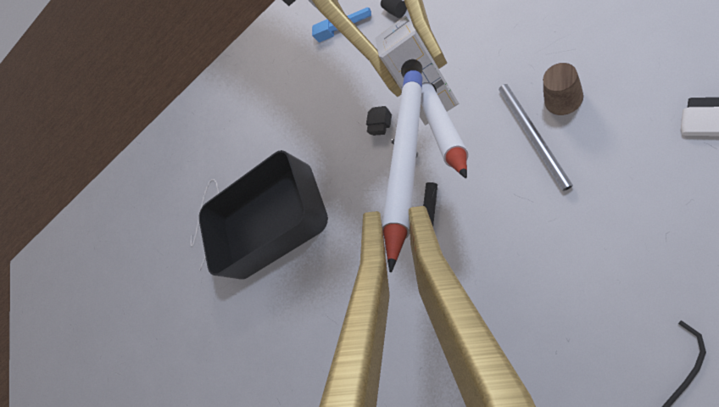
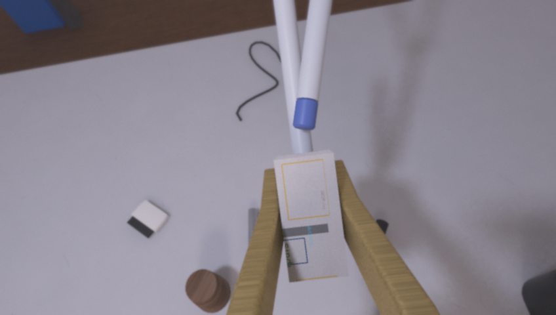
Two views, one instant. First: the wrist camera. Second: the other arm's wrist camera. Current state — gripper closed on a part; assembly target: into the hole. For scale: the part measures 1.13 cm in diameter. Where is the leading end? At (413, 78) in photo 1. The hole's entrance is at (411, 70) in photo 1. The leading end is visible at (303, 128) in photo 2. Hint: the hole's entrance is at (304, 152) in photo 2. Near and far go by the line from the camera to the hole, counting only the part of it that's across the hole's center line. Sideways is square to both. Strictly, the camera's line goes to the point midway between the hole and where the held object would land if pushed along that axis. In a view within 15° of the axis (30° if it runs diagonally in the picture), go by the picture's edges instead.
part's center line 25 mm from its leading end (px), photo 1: (410, 100)
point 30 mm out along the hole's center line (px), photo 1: (418, 84)
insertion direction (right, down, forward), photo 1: [-0.01, -0.55, 0.84]
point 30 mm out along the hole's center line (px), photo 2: (296, 92)
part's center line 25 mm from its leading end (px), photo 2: (310, 79)
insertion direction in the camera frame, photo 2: [0.13, 0.99, 0.01]
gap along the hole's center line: 12.0 mm
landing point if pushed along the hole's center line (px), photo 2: (306, 152)
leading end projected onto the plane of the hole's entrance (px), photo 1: (410, 72)

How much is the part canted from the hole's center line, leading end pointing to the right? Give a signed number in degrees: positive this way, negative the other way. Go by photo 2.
-15

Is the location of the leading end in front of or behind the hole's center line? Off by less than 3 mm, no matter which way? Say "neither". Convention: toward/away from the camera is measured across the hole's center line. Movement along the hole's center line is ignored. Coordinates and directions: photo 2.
neither

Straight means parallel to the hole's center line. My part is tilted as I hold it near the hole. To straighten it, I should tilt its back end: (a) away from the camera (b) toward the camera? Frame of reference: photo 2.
b

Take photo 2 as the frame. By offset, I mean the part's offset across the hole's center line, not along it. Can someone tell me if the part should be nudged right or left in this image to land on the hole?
It should be nudged left.
